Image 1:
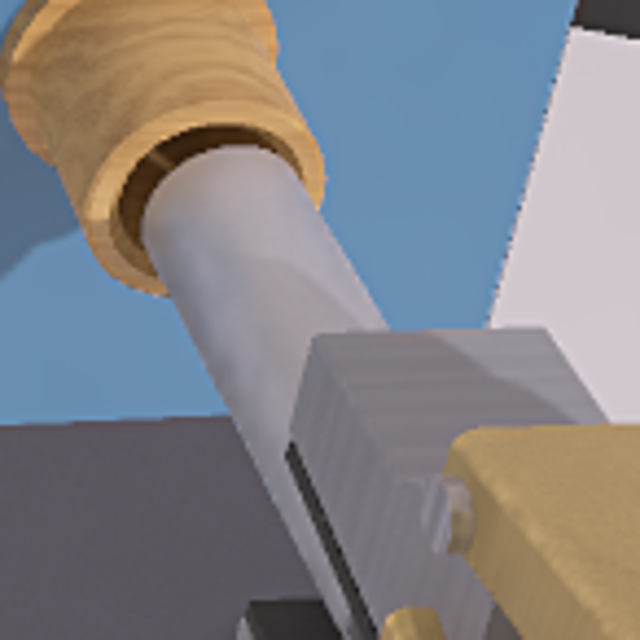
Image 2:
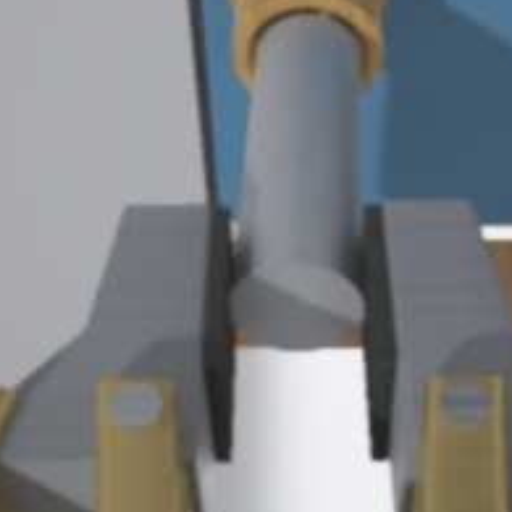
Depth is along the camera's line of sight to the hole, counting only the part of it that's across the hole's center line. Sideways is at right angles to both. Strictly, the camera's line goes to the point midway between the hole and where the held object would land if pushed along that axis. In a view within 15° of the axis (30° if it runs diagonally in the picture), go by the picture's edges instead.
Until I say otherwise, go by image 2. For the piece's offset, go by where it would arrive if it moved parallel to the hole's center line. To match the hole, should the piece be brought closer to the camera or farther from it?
Farther

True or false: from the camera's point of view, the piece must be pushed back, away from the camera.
True

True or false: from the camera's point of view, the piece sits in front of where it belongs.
True

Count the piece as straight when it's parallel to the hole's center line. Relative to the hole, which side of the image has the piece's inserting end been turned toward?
Right

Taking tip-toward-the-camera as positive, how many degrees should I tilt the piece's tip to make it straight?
2 degrees

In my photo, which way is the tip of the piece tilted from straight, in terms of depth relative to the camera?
Away from the camera
